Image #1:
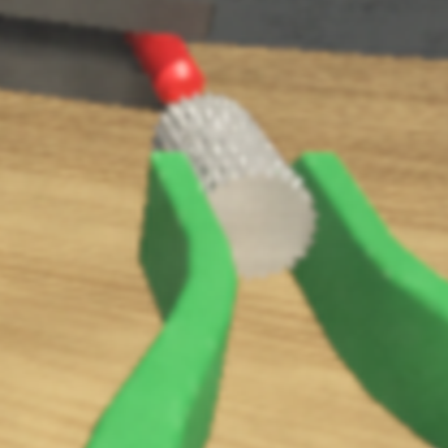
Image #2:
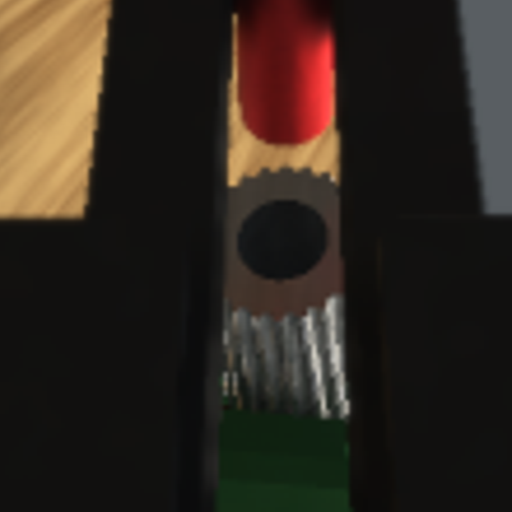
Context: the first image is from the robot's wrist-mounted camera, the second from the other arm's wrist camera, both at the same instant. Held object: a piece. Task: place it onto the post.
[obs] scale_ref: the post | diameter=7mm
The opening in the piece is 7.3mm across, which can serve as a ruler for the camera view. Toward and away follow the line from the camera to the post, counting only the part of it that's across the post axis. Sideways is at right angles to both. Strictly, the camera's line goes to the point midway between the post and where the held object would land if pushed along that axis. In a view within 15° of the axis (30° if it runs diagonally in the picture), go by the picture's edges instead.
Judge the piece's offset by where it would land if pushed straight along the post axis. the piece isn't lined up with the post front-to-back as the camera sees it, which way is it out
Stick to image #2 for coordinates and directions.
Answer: forward, toward the camera
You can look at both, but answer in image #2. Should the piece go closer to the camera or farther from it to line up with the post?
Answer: Farther
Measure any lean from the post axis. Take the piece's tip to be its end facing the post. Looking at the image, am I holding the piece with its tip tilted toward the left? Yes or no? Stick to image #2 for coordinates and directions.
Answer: Yes
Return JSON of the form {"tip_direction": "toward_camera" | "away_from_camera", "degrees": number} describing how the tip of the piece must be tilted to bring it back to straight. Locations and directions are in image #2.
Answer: {"tip_direction": "toward_camera", "degrees": 3}
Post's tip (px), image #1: (183, 89)
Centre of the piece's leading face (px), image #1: (202, 142)
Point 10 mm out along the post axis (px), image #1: (205, 125)
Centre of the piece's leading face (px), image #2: (282, 239)
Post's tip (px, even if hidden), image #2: (286, 117)
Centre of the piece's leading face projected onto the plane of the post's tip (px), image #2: (280, 135)
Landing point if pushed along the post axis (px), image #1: (172, 91)
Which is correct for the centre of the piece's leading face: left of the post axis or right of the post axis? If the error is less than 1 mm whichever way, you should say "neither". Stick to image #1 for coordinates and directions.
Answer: Left
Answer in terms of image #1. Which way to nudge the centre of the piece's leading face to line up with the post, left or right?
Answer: Right
